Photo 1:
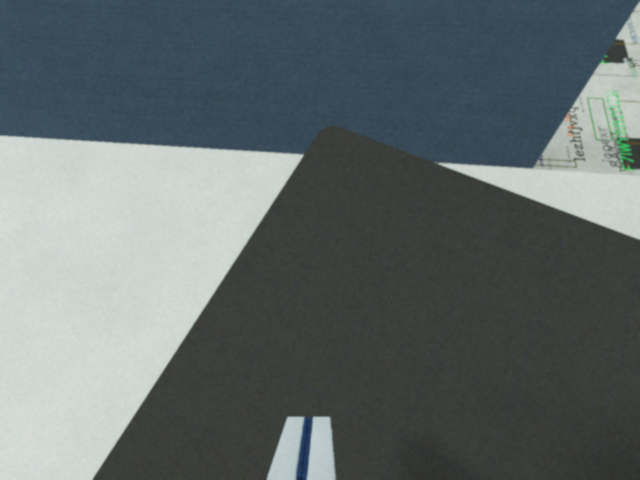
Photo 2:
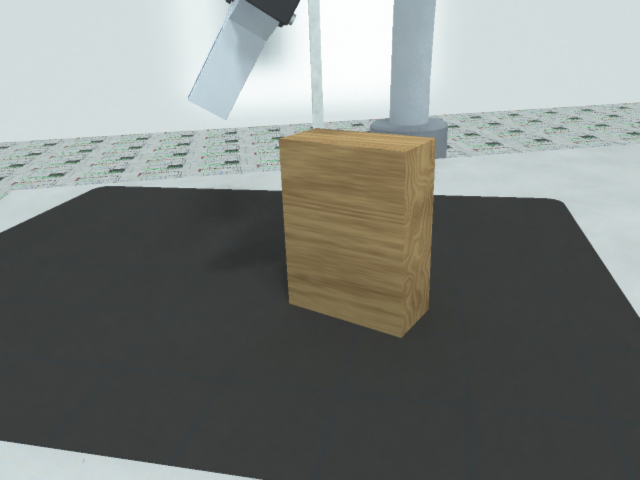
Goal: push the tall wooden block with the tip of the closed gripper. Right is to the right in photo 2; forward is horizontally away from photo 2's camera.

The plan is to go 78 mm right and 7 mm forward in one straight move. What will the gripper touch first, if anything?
Nothing
